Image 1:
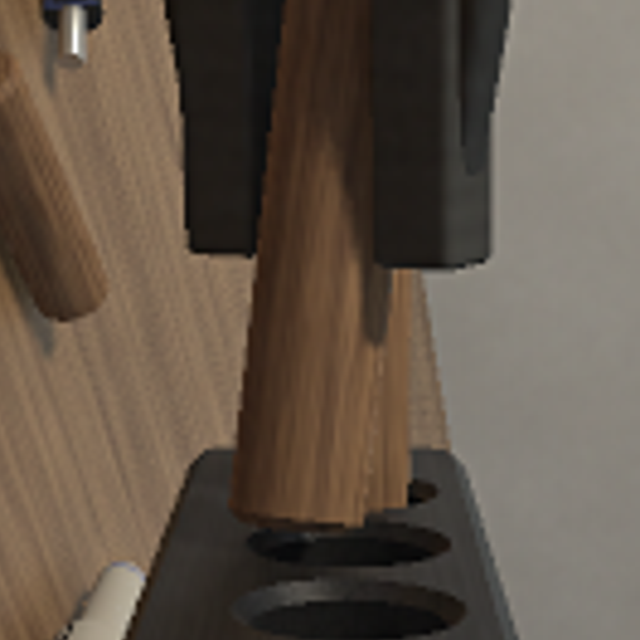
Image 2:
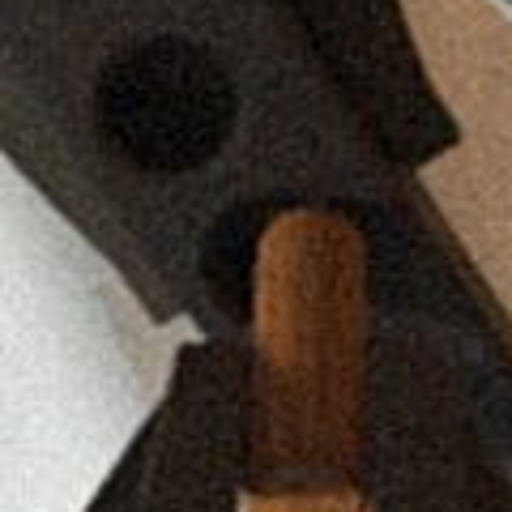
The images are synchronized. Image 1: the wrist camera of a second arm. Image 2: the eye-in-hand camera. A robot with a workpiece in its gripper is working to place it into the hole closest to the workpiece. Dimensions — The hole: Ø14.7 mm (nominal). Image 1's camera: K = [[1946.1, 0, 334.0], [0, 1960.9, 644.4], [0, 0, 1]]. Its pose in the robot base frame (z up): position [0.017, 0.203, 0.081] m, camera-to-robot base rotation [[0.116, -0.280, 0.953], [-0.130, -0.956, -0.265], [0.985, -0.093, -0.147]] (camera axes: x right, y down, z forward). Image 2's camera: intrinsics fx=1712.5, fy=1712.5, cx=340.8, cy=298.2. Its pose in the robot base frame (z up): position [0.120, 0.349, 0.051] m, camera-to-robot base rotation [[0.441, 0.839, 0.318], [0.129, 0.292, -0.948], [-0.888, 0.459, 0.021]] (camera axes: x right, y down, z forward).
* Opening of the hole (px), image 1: [348, 542]
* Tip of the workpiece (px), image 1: [294, 528]
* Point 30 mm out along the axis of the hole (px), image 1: [351, 169]
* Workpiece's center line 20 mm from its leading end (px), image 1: [322, 284]
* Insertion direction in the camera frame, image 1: [-0.01, 0.96, 0.28]
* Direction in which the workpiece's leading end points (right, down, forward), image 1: [-0.12, 0.99, 0.11]
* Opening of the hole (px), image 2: [277, 265]
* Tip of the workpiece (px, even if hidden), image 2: [312, 249]
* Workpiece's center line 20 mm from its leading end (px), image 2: [310, 351]
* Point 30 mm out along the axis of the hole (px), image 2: [268, 371]
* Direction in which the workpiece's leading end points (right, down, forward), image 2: [0.00, -0.54, 0.84]
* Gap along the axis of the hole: 1.1 mm
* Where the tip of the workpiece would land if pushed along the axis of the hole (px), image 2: [312, 245]
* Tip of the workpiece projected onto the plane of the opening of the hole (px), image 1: [294, 541]

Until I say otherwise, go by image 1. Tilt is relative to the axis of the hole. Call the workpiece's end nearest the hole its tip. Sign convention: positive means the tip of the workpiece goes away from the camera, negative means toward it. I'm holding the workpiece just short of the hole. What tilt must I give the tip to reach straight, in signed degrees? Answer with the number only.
9.8

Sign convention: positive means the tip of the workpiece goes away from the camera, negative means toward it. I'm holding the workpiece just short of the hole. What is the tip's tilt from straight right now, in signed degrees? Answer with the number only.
-9.8

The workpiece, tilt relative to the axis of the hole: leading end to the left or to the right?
Left

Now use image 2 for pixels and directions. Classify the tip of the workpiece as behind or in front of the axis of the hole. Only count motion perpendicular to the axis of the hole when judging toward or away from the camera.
In front
